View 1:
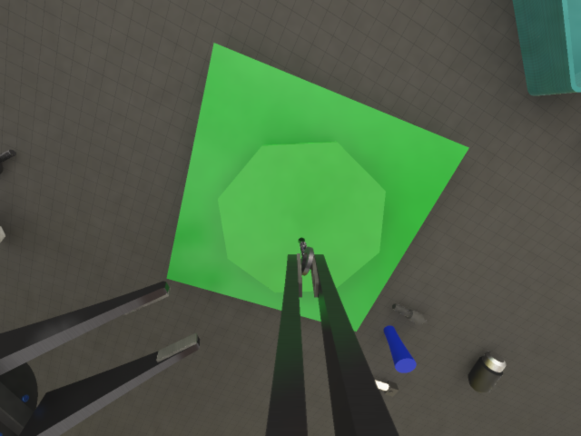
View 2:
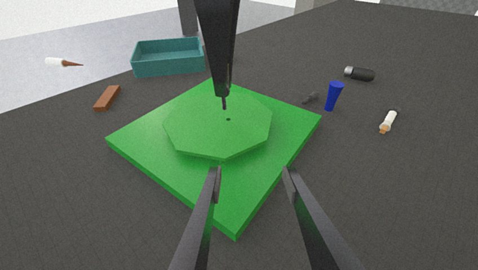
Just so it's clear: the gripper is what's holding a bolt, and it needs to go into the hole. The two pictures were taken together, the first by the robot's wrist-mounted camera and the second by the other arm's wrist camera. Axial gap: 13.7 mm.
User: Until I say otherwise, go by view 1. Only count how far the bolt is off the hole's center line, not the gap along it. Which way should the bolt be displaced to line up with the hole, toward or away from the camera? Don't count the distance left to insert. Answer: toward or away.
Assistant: away
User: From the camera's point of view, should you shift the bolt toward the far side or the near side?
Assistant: The far side
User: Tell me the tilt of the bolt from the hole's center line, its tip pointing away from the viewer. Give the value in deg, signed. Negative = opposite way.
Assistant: +3.1
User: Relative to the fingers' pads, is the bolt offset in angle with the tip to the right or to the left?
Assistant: Left
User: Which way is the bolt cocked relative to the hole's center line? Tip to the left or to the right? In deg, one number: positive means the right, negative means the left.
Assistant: -2.6
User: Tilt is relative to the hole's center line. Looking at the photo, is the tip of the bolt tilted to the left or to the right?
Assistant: To the left.
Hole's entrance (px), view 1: [301, 240]
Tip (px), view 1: [302, 244]
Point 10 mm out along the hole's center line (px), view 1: [302, 246]
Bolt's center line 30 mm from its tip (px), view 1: [307, 264]
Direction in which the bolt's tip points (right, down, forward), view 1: [-0.04, -0.32, 0.95]
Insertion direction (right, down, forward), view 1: [0.00, -0.38, 0.93]
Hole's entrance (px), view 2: [228, 119]
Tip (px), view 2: [224, 109]
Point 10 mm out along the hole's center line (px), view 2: [228, 112]
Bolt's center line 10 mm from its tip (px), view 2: [223, 101]
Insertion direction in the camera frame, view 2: [0.00, 0.75, 0.66]
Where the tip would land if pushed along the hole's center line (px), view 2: [225, 118]
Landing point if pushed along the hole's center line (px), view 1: [302, 235]
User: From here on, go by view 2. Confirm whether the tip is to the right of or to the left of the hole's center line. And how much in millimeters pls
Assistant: Left, 3.9 mm
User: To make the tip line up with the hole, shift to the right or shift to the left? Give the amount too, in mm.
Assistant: Right, 3.9 mm
